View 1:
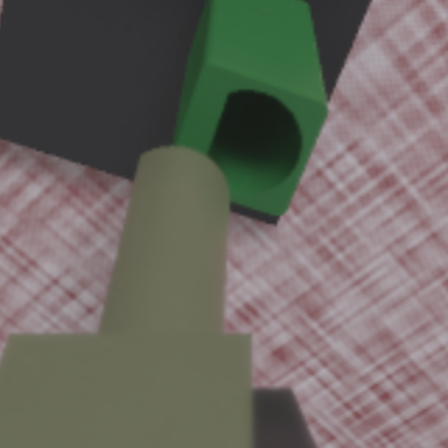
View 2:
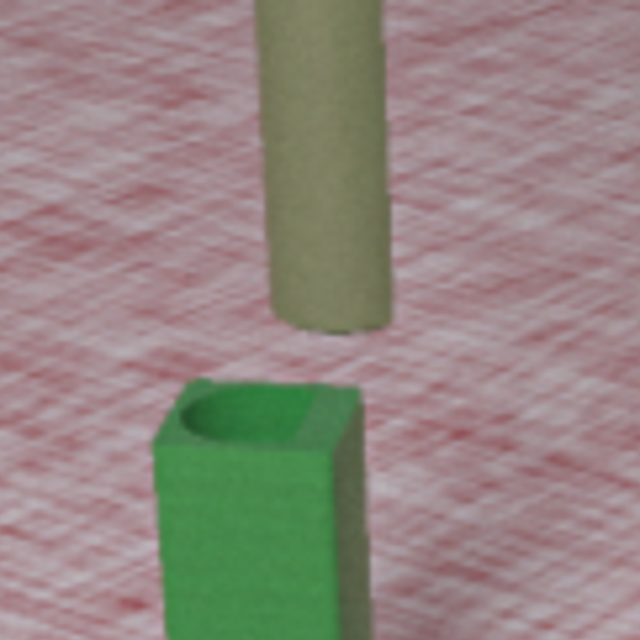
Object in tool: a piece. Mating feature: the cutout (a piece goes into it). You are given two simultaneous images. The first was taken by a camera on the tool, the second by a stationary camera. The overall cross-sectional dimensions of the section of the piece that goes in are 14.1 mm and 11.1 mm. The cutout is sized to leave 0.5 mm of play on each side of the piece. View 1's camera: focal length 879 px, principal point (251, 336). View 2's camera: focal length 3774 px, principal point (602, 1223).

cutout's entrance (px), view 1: (246, 144)
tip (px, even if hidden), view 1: (175, 195)
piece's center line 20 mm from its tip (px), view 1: (162, 277)
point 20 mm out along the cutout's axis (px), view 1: (245, 214)
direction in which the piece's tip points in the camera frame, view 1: [0.00, -0.59, 0.81]
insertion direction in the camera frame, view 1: [0.00, -0.59, 0.81]
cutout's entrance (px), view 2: (258, 414)
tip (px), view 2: (343, 311)
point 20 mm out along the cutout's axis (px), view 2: (247, 211)
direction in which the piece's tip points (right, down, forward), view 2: [0.00, 0.83, 0.55]
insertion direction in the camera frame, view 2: [0.00, 0.83, 0.55]
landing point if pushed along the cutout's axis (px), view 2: (346, 394)
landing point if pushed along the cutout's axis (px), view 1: (179, 167)
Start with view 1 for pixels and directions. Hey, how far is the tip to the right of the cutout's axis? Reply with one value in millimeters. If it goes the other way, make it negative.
-8.7
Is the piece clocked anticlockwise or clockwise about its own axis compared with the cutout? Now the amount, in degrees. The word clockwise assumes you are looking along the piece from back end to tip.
anticlockwise, 20°
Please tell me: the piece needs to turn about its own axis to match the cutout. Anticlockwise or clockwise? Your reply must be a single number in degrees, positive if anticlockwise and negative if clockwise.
-20
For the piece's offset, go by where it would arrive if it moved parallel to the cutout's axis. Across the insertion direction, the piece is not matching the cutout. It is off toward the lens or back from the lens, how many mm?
Back from the lens, 4.3 mm.
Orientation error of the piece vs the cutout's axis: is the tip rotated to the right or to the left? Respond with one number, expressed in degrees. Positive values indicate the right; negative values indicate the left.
0
